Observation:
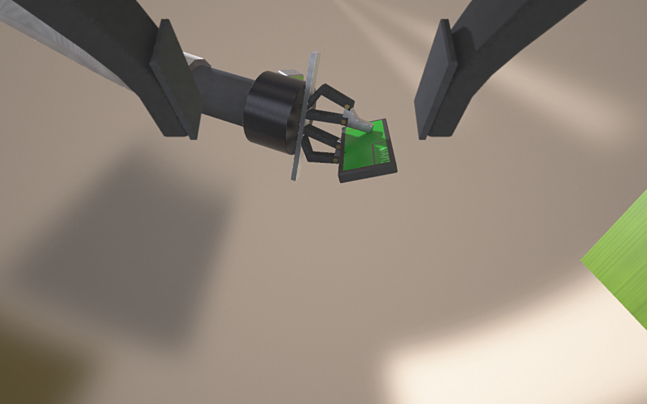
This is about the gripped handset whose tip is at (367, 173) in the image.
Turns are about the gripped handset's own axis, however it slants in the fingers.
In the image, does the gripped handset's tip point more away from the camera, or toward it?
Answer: Toward

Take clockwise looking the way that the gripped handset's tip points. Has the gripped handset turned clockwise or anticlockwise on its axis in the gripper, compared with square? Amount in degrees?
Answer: 24° clockwise
